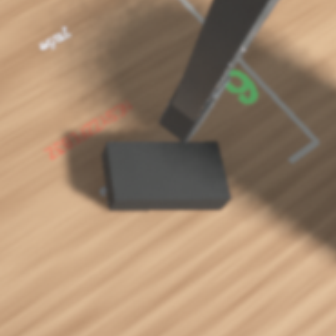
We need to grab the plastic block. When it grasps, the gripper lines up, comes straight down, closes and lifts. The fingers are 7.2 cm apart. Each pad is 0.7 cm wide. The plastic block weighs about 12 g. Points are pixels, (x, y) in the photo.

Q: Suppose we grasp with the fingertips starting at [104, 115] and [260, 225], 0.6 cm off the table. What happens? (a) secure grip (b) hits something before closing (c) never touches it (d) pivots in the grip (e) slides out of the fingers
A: a
